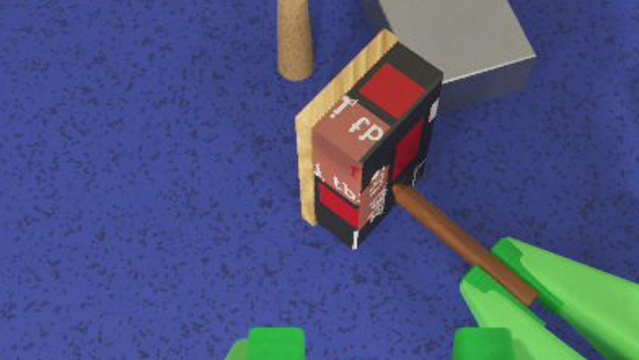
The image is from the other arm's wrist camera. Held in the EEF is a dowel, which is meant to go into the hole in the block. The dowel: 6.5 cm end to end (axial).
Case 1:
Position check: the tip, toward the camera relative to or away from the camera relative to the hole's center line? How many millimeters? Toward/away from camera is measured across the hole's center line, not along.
Unclear from this view: somewhere between 10.0 mm toward and 1.0 mm away. A closer look or another angle would help.
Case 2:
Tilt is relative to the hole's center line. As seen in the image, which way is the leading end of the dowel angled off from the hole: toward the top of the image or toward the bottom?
top
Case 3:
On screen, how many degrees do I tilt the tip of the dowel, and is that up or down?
4°, down
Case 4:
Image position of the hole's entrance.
(375, 178)
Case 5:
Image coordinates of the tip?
(394, 186)
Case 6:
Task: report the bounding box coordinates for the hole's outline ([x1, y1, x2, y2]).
[368, 169, 382, 187]
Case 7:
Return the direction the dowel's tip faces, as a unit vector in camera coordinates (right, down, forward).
[-0.72, -0.64, 0.26]
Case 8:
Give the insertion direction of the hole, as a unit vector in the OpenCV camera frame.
[-0.76, -0.60, 0.24]
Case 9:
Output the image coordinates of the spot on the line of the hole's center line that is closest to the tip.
(393, 191)
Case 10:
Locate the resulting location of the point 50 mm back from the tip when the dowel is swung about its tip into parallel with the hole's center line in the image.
(504, 267)
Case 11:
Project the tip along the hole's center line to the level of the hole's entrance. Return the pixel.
(376, 172)
